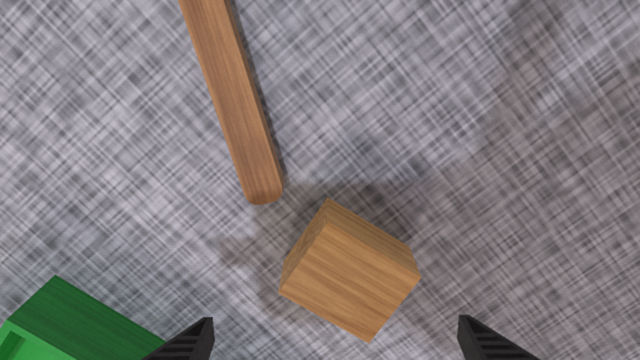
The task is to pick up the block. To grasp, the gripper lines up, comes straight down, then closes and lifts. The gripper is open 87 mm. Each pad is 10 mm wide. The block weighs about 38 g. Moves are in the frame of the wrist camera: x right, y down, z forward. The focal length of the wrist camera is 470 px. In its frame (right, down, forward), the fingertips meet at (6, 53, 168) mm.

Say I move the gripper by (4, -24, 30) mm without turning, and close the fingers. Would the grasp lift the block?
No.

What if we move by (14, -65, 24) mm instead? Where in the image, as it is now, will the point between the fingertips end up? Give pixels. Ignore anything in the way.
(367, 150)

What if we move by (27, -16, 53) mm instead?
(388, 258)

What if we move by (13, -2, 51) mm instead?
(359, 289)

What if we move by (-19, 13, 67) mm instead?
(292, 312)

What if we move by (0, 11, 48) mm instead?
(332, 319)

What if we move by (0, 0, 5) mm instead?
(334, 323)

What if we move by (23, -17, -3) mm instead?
(402, 281)

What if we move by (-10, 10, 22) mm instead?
(307, 334)
